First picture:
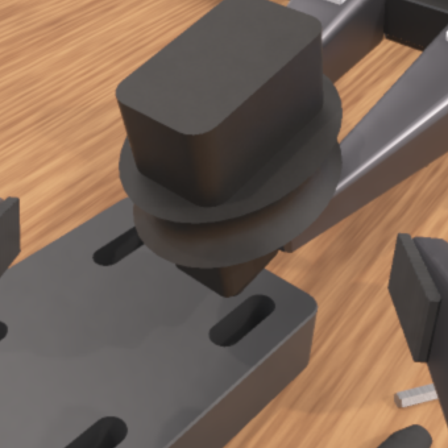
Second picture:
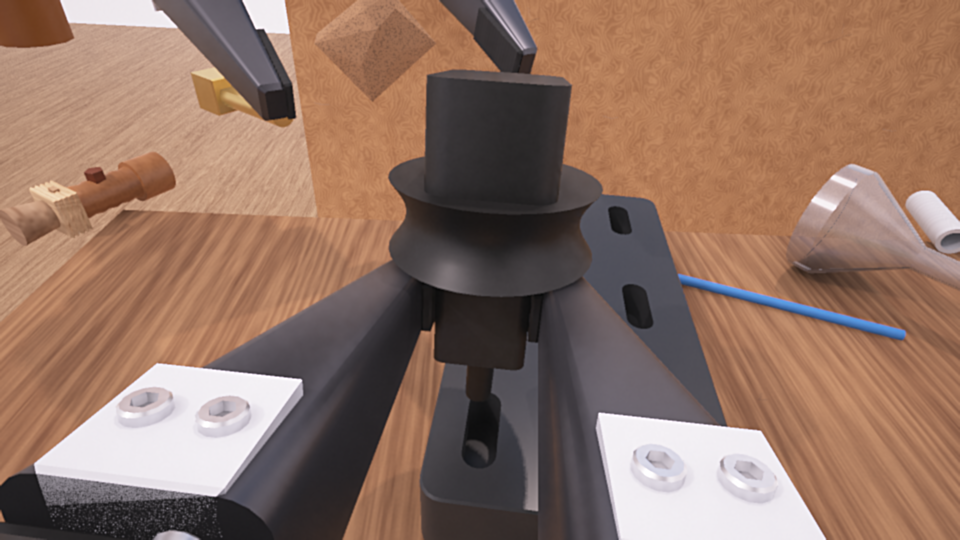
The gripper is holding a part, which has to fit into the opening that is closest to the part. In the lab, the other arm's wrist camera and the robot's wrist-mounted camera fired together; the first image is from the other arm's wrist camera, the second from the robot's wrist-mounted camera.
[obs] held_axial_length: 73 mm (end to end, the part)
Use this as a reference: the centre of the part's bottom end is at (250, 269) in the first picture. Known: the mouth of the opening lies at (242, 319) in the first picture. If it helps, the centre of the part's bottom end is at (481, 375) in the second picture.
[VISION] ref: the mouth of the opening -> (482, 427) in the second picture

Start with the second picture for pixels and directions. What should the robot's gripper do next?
Swing the part's back end 14° toward the camera, pivoting on its bottom. Shift the part 1 mm right. Then push it straight in.

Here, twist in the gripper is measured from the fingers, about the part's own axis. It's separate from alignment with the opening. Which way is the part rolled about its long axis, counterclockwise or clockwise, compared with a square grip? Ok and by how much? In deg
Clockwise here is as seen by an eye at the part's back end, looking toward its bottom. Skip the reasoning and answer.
0°

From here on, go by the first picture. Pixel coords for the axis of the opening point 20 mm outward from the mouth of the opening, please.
(245, 271)

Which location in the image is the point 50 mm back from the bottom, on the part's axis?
(231, 140)

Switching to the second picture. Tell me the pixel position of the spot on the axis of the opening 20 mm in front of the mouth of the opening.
(486, 379)

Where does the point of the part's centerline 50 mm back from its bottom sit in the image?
(495, 187)

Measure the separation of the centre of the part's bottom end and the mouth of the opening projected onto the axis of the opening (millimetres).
22 mm

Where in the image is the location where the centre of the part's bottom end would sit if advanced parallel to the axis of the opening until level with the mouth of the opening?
(477, 427)

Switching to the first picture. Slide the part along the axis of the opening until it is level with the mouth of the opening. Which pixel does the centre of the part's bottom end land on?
(246, 321)

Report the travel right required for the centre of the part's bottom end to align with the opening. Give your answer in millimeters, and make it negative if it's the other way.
-1
